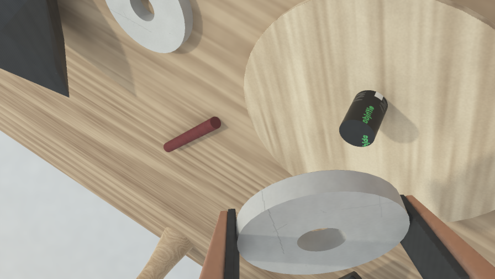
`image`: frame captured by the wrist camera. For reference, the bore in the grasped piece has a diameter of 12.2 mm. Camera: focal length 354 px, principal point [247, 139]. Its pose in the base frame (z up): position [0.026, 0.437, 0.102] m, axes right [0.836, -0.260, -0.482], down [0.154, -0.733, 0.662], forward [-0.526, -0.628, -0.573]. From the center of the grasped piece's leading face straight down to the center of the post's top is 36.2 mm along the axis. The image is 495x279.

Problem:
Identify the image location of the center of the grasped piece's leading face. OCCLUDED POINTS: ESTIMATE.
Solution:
[317, 219]
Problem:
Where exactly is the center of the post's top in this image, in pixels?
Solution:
[356, 133]
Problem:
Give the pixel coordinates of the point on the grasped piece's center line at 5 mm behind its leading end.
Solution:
[321, 237]
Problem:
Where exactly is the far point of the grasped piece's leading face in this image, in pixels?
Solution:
[303, 255]
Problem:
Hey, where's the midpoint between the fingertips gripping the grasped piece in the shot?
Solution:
[315, 219]
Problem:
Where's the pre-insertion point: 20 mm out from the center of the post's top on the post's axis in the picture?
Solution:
[335, 178]
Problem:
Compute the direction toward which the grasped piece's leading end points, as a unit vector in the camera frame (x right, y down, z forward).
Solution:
[-0.05, -0.73, 0.68]
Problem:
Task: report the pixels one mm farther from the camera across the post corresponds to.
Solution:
2.2
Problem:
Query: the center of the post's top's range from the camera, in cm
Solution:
11.9 cm
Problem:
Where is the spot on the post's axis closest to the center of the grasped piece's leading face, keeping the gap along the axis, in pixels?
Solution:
[314, 223]
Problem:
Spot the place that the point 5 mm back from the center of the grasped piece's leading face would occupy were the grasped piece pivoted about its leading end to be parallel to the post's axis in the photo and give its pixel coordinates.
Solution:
[309, 235]
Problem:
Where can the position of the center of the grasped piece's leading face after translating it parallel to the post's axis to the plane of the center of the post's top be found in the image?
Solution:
[359, 128]
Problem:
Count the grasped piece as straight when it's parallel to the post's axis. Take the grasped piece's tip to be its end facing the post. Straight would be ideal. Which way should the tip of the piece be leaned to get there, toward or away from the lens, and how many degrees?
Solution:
Toward the lens, 5°
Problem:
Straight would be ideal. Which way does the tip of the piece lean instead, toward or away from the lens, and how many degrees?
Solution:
Away from the lens, 5°
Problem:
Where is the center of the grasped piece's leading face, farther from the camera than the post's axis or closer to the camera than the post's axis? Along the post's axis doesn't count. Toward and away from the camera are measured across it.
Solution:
closer
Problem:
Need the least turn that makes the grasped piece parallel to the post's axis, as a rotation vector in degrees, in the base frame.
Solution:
[-7, -31, 0]
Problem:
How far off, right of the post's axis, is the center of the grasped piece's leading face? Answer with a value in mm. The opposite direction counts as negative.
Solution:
+0.2
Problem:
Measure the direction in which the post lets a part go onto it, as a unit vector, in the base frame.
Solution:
[0.00, 0.00, -1.00]
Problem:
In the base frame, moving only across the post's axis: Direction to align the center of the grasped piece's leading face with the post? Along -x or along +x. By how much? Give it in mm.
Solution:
-x, 1.2 mm
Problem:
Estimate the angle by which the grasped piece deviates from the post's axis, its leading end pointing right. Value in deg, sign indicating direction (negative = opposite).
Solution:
-32
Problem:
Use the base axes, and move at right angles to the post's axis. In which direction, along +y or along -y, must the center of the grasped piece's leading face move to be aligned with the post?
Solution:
-y
